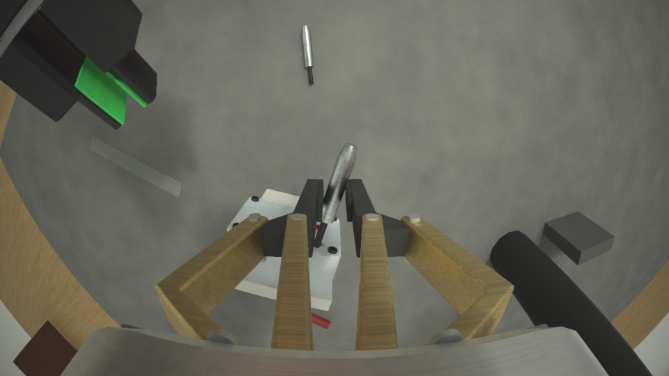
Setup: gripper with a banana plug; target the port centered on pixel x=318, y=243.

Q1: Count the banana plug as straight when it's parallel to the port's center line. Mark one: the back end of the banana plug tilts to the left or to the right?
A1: right
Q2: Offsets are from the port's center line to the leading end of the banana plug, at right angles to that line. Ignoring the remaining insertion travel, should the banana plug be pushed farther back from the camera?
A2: Yes.
